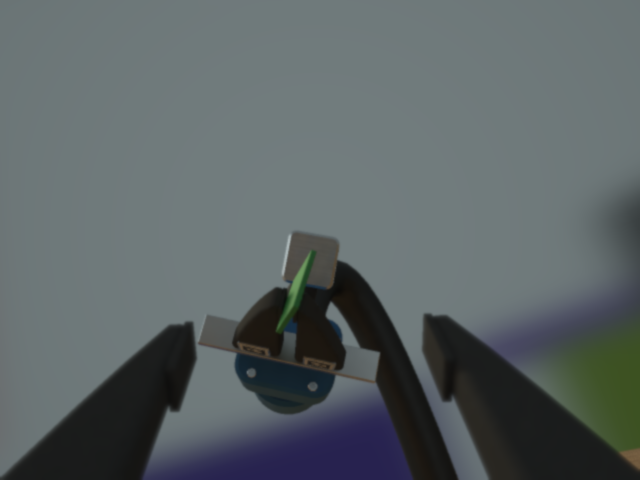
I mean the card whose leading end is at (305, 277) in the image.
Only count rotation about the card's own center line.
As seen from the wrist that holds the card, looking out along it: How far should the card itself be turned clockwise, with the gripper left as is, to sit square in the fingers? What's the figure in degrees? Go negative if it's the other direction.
5
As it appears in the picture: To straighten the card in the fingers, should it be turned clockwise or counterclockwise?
counterclockwise
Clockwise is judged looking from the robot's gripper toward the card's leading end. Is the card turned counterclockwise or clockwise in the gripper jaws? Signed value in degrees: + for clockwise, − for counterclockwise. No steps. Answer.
-5
